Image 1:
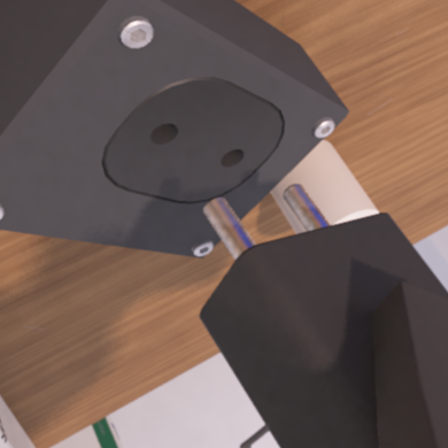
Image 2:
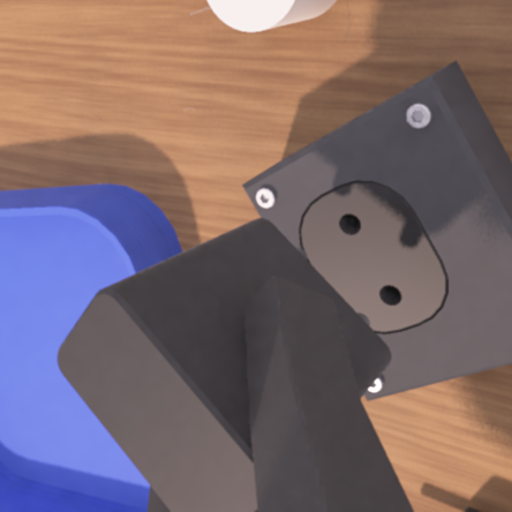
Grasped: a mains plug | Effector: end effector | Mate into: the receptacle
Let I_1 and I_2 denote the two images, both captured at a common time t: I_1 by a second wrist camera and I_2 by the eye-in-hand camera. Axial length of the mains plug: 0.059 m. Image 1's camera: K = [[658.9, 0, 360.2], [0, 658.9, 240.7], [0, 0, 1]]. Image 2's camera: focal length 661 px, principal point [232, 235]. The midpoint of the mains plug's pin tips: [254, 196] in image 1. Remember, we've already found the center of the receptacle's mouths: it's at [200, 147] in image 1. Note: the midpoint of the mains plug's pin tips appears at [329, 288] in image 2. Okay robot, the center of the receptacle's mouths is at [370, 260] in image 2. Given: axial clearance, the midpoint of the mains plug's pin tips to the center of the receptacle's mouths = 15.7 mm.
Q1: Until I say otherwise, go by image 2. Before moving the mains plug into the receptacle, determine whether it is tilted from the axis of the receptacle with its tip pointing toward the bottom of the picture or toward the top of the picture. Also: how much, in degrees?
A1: 6 degrees down

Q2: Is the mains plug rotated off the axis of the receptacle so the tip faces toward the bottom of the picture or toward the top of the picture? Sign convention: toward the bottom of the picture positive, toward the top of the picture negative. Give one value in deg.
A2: 6

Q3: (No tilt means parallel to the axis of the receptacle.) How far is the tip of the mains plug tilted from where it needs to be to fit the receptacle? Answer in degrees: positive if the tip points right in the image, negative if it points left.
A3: +4°

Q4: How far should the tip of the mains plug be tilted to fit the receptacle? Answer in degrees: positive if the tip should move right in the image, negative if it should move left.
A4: -4°

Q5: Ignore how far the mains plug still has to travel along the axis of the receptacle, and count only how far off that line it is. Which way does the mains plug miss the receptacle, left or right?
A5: left

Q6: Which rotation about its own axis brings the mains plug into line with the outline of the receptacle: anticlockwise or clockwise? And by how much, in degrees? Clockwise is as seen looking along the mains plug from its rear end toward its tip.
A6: 20 degrees clockwise

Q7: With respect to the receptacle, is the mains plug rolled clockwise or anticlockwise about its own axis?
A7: anticlockwise
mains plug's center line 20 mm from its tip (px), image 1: [313, 281]
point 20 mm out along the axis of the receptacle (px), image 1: [246, 224]
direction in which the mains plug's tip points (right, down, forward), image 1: [-0.57, -0.77, 0.29]
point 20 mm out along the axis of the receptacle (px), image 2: [339, 297]
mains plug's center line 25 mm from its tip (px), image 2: [272, 331]
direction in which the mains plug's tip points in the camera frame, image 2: [0.54, -0.25, 0.81]
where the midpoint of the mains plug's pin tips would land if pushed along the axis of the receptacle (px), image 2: [354, 260]
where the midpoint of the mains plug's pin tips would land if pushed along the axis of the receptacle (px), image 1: [217, 136]

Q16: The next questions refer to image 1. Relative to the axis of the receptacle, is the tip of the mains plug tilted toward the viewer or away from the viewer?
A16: toward

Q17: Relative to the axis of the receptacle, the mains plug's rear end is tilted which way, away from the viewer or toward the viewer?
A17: away
